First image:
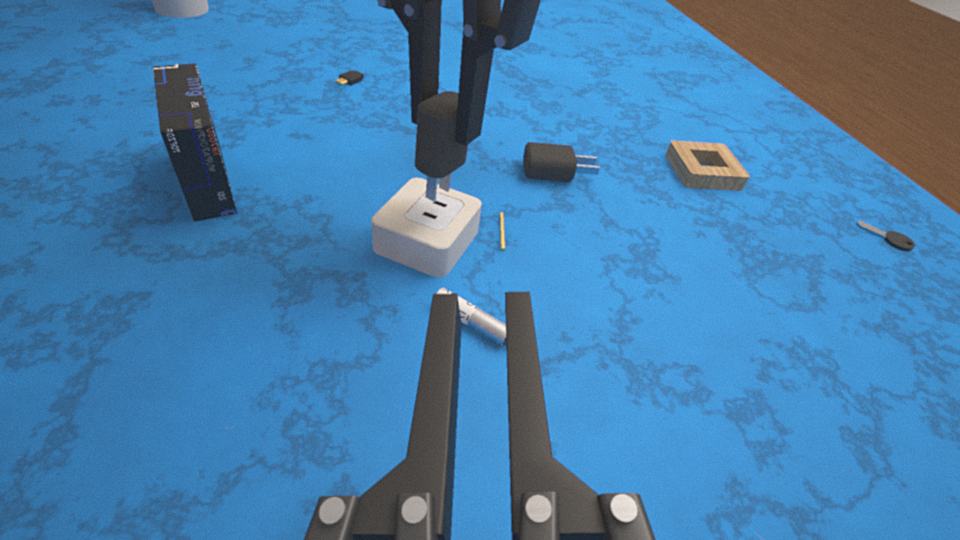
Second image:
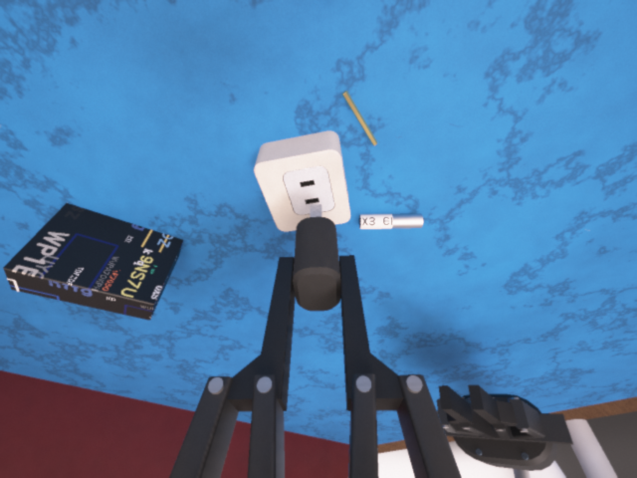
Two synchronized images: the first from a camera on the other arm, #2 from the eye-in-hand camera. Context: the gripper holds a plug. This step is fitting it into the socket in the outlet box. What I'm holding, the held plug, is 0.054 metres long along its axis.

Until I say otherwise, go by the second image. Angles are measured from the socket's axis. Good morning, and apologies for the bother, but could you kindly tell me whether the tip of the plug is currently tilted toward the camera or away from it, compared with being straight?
Away
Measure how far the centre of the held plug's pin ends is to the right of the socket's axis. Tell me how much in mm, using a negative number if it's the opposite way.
4.2
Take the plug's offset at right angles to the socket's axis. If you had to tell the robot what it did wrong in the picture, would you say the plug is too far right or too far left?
I'd say it's too far right.
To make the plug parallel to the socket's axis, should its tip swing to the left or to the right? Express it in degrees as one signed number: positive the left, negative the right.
-1
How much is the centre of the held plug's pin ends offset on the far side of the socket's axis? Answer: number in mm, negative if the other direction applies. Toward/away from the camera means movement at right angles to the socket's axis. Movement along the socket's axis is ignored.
3.9
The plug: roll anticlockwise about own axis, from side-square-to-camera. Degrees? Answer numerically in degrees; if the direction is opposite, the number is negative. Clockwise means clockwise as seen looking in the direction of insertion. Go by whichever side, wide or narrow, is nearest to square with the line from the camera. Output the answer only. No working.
3
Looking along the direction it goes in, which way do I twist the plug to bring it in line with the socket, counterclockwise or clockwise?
Twist it 9° counterclockwise.
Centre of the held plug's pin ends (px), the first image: (437, 194)
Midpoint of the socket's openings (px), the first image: (435, 209)
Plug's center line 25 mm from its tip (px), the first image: (441, 155)
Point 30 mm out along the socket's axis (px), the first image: (437, 165)
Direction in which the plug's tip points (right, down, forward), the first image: [-0.15, 0.73, 0.67]
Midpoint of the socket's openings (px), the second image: (309, 192)
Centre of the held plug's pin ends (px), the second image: (316, 214)
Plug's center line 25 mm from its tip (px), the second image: (316, 245)
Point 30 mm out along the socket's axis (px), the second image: (308, 227)
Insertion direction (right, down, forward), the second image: [0.00, -0.71, 0.70]
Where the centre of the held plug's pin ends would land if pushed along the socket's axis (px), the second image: (316, 198)
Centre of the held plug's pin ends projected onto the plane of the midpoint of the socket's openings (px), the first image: (436, 215)
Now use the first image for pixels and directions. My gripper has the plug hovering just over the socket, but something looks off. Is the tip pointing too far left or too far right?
Too far left.
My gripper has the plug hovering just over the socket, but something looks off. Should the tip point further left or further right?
Further right.
